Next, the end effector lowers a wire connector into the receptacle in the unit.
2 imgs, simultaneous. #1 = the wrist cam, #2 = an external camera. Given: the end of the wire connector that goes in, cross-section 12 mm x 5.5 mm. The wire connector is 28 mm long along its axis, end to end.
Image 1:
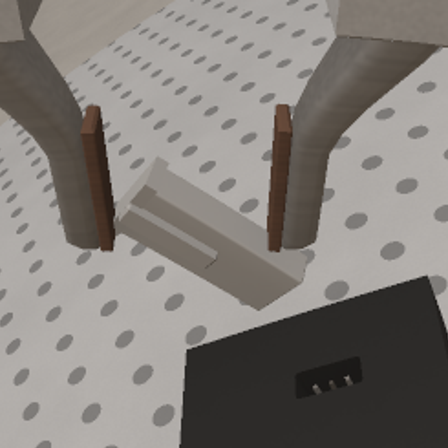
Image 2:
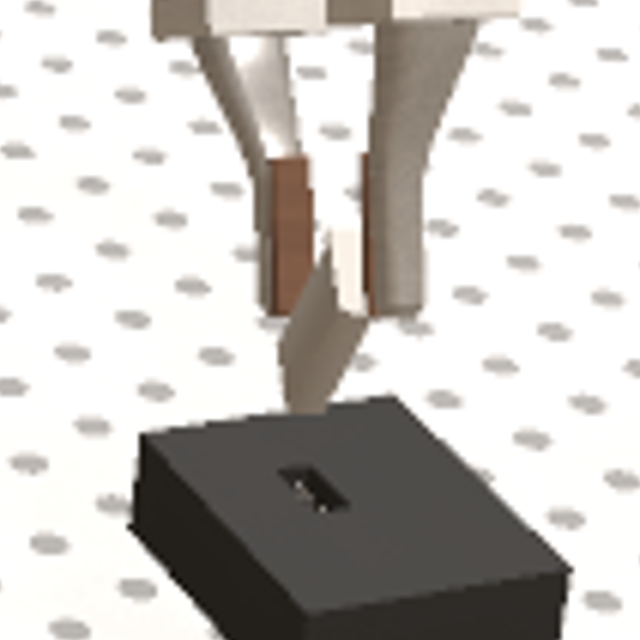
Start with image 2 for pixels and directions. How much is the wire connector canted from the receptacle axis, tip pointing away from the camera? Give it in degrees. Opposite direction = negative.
27

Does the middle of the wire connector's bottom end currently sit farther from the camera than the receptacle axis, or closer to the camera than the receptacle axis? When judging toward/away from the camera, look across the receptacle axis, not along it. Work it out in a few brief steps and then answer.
Image 2: tip at (299,379), receptacle at (313,488)
Image 1: tip at (283,285), receptacle at (328,377)
Let g be the gap along the axis, d the offset away from image 2's camera, and s the offset to the right in image 2
s ≈ -4.3 mm
In image 2 it looks 14.8 mm out along the axis: 0.86 g + 0.5 d = 14.8
In image 1 it looks 16.2 mm out along the axis: 0.66 g - 0.6 d - 0.45 s = 16.2
Solving: g = 18.9 mm, d = -3.0 mm
So: closer

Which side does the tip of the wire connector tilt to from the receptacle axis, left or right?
left

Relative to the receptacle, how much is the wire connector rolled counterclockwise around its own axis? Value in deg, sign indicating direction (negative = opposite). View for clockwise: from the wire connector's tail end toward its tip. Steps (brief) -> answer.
Across its tip, its midline runs from (280,378) to (317,380)
Matched to the receptacle, that would run from (281,383) to (316,375)
So it's rolled about 15° clockwise
So: -15

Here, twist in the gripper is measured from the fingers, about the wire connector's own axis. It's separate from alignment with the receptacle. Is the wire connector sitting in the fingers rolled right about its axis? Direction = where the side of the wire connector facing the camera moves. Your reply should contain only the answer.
no

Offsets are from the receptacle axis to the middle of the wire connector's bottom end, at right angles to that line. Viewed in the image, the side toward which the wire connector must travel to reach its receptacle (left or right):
Right

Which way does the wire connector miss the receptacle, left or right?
left

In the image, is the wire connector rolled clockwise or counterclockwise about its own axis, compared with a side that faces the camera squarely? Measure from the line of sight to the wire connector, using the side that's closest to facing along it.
counterclockwise
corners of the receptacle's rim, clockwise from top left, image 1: (294,373), (359,355), (363,381), (295,399)
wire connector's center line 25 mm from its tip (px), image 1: (149,205)
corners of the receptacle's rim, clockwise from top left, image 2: (274,469), (310,464), (352,507), (316,513)
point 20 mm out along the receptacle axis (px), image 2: (331,367)
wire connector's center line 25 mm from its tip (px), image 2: (348,283)
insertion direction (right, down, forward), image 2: [-0.05, 0.88, 0.47]
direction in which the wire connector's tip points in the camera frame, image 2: [-0.14, 0.55, 0.82]
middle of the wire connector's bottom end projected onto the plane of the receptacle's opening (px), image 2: (281,494)
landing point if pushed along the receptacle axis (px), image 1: (324,354)

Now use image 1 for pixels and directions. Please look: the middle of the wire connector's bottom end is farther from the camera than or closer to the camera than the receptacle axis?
farther

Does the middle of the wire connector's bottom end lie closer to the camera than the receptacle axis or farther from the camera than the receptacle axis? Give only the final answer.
farther
